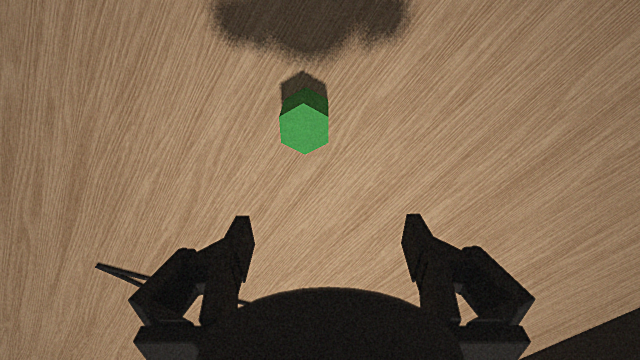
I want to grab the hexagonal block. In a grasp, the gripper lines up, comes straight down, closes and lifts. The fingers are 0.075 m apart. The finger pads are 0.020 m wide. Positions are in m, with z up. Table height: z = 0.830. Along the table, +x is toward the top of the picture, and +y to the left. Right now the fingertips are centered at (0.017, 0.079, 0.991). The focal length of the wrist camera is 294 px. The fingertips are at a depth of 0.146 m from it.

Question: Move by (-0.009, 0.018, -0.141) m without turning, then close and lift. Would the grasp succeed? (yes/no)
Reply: yes

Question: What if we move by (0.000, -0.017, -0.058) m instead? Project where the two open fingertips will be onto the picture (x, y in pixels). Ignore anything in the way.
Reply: (295, 168) and (410, 166)

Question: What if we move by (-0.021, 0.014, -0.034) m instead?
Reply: (245, 216) and (364, 215)
